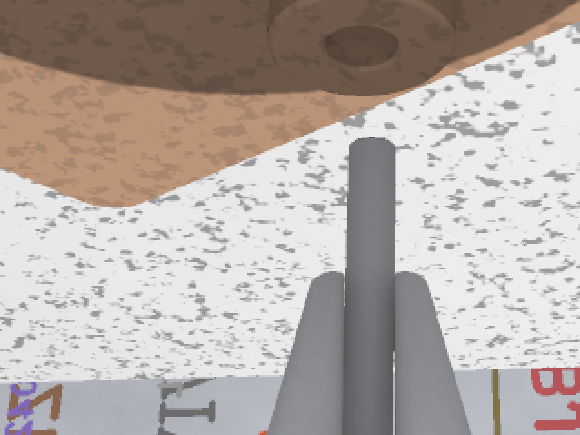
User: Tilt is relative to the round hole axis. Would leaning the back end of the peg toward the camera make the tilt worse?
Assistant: No
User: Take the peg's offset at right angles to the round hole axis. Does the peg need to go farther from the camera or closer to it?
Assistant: Closer to the camera, by 12.8 mm.
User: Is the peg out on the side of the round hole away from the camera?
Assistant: Yes
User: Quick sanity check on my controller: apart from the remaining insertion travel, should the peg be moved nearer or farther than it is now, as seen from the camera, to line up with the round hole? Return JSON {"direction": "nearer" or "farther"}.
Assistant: {"direction": "nearer"}
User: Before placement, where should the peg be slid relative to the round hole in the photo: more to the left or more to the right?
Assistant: It should be slid more to the left.
